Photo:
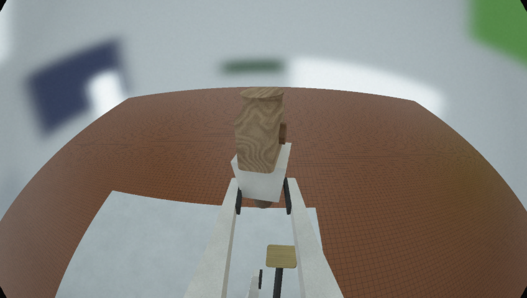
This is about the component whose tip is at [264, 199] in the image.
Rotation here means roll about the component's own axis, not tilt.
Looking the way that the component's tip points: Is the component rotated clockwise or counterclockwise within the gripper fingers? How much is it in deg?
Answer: 13° clockwise
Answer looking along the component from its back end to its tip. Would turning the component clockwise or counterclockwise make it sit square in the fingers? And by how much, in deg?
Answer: 13° counterclockwise
